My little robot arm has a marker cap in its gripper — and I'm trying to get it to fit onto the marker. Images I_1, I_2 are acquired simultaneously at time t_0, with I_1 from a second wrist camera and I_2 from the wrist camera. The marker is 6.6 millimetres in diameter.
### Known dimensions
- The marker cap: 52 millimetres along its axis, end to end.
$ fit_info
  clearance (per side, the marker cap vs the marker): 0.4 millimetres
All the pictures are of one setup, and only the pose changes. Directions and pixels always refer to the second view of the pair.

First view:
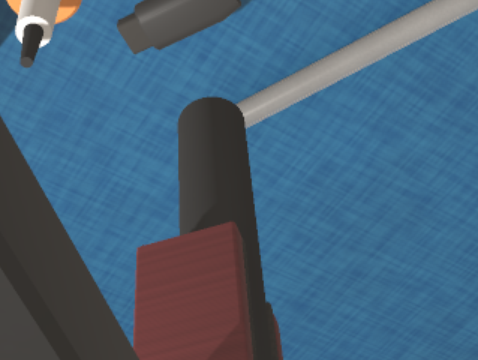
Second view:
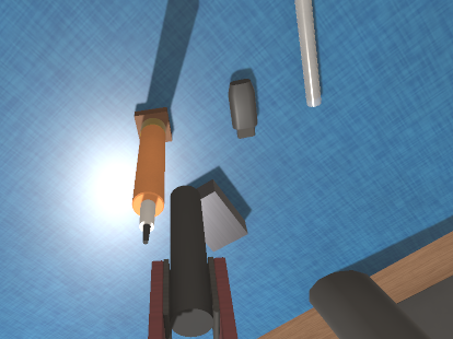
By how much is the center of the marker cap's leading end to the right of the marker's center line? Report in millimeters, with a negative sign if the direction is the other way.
14.0
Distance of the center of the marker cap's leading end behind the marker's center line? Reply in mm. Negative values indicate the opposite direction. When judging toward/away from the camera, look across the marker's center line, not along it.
-26.1
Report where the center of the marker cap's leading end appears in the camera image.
(185,197)
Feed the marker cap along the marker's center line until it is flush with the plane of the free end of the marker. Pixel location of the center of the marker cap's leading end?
(184,186)

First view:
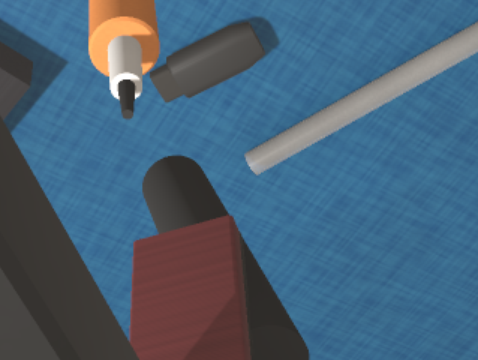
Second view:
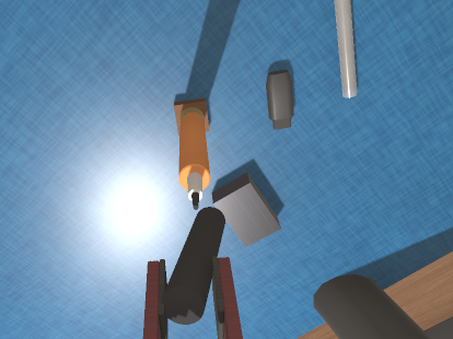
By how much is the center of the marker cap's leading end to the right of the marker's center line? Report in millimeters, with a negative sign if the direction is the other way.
5.1
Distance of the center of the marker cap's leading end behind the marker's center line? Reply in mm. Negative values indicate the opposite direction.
-5.3
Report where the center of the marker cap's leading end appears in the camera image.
(210,220)
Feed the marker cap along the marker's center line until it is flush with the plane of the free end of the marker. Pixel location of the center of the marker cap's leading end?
(208,195)

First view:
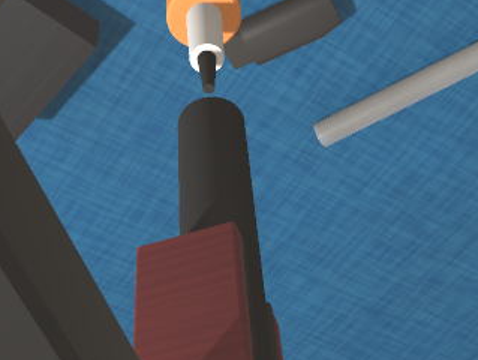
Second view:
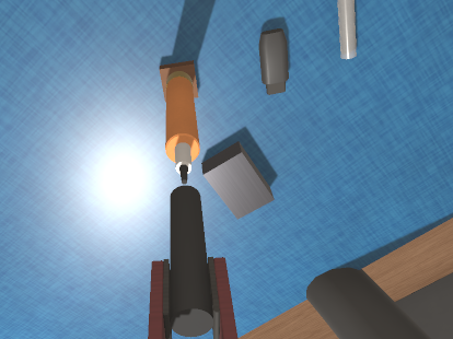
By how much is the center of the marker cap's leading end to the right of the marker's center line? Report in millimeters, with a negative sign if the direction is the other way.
0.0
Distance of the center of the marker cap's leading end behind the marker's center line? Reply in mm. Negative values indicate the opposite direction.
0.0
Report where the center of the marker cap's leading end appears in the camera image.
(185,197)
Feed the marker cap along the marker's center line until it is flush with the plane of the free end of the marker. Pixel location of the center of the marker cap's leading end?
(184,181)

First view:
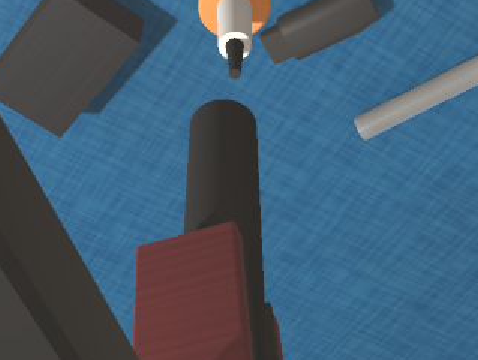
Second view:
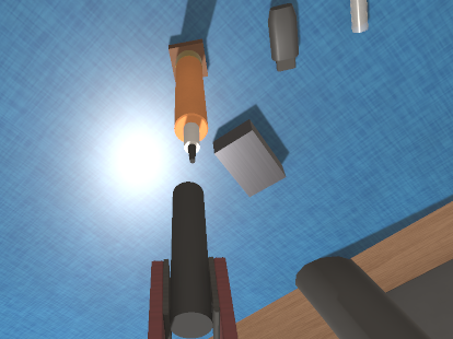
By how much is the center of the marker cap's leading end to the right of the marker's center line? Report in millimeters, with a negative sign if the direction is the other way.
-1.8
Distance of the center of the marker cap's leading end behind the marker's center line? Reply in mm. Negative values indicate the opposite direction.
1.5
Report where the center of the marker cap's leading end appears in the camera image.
(188,193)
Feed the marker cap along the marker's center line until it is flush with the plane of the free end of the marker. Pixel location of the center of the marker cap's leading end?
(187,164)
